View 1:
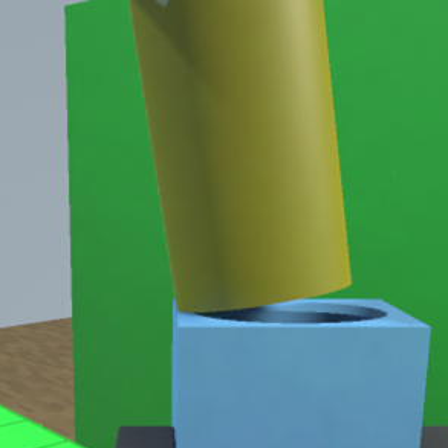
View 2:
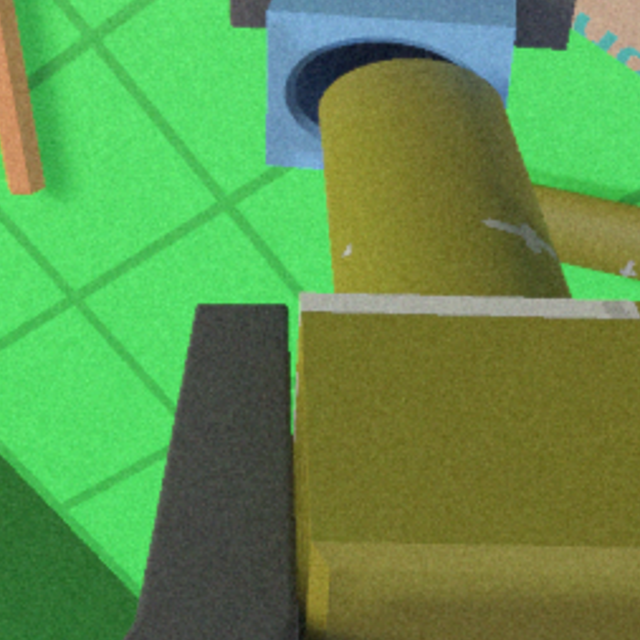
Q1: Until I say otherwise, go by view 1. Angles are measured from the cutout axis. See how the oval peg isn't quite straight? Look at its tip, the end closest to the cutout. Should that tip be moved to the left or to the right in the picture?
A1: Left

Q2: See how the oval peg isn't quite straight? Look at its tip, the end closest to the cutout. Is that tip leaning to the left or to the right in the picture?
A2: Right

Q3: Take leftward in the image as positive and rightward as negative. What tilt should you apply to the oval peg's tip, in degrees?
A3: 9.3°

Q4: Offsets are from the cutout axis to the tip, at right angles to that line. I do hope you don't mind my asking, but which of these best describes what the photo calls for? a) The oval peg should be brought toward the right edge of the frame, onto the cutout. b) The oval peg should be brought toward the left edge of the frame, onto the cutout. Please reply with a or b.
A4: a

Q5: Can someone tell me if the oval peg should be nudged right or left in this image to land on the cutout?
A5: It should be nudged right.
